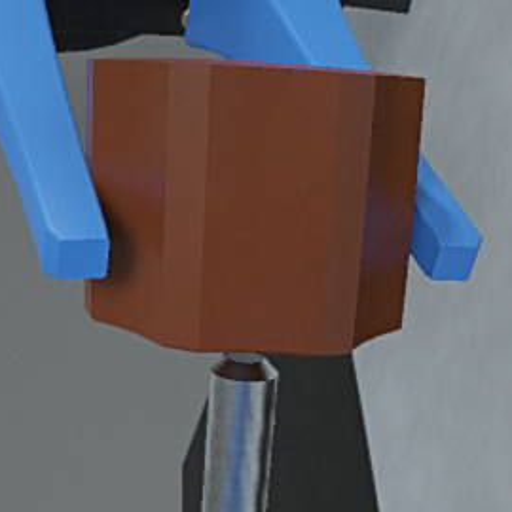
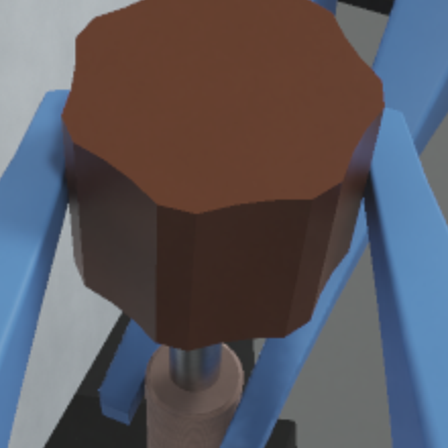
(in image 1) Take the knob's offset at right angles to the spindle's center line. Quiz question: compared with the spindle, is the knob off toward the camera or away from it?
Toward it

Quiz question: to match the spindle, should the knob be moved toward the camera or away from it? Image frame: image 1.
Away from it

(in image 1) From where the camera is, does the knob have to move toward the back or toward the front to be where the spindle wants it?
back
